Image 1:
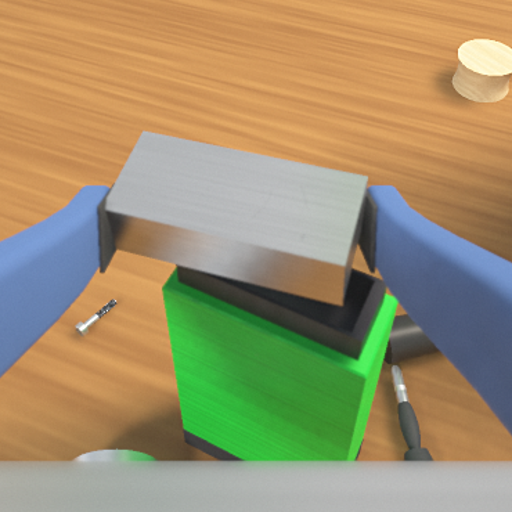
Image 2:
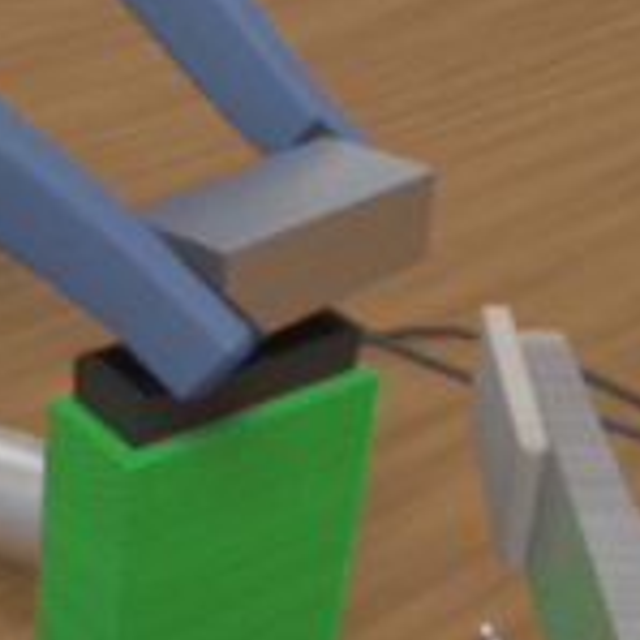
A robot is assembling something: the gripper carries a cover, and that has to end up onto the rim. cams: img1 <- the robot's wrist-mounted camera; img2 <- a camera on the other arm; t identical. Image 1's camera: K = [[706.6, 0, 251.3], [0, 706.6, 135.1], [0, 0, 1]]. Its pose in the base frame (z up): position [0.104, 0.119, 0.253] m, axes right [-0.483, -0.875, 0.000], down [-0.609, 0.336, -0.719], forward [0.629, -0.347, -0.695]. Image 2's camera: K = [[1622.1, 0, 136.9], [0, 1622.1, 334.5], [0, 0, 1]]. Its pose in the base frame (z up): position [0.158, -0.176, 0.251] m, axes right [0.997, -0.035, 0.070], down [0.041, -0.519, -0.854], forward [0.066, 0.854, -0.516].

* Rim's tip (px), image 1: (280, 271)
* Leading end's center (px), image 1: (240, 235)
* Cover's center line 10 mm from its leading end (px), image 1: (237, 211)
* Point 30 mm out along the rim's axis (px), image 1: (284, 191)
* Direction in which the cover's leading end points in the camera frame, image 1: [0.06, 0.66, 0.75]
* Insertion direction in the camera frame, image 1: [0.00, 0.72, 0.70]
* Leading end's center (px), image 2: (276, 284)
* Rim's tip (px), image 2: (222, 340)
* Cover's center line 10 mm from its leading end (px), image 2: (279, 230)
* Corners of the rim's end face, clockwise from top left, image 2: (74, 355), (296, 283), (363, 327), (137, 406)
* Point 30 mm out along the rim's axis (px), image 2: (240, 184)
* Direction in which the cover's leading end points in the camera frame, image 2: [-0.02, 0.90, 0.44]
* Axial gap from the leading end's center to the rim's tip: 8 mm
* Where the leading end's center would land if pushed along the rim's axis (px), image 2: (270, 324)
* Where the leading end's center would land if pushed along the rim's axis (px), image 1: (241, 255)
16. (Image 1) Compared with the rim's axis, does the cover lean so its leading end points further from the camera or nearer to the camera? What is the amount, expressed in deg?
5° further
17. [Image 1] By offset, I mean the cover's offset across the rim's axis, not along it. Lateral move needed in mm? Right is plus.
10 mm
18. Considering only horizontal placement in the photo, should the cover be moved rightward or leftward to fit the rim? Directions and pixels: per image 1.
It should be moved rightward.
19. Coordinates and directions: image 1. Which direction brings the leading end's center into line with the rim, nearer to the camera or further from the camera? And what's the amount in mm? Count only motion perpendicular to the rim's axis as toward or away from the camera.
5 mm nearer
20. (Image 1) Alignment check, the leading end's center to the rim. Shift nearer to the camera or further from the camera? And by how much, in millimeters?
5 mm nearer
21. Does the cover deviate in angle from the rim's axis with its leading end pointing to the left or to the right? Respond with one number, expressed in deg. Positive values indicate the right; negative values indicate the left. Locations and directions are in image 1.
3
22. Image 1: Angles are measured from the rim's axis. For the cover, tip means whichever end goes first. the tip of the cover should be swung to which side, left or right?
left
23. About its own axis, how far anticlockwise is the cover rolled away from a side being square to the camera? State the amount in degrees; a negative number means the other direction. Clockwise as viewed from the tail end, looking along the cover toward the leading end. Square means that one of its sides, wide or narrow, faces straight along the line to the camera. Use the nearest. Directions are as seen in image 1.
-24
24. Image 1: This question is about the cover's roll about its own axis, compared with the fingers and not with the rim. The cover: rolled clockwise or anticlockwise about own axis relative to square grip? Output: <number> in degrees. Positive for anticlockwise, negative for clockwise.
-17
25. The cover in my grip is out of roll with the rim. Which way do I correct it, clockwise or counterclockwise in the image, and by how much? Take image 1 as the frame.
Clockwise, by 9°.
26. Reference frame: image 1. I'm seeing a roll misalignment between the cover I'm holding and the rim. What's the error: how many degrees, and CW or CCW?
9° CCW
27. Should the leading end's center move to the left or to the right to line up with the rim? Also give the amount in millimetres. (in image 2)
8 mm left
